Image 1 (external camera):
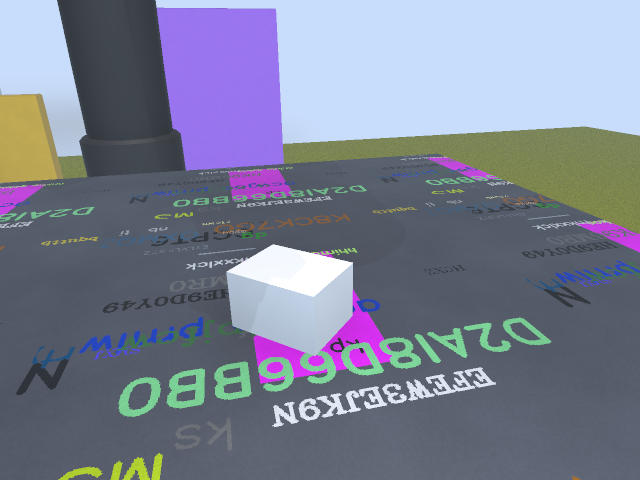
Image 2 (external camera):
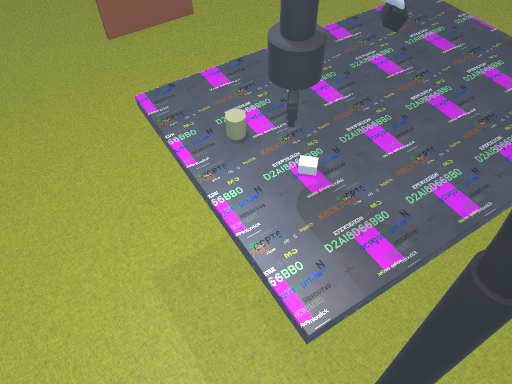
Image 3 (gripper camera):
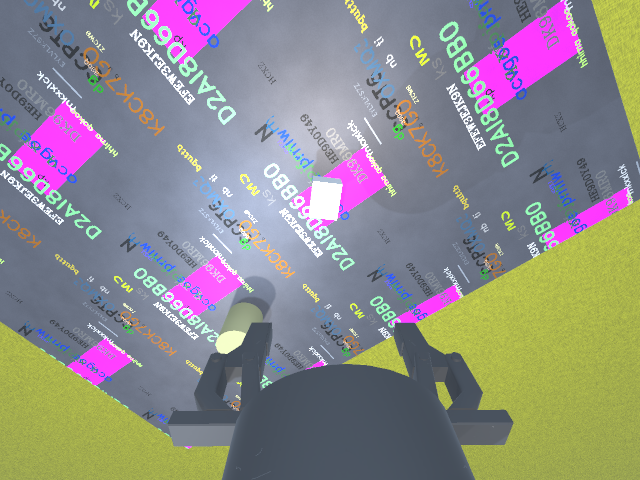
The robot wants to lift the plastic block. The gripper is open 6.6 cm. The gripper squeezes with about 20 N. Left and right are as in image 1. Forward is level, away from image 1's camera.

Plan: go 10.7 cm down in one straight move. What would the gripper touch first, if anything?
Nothing
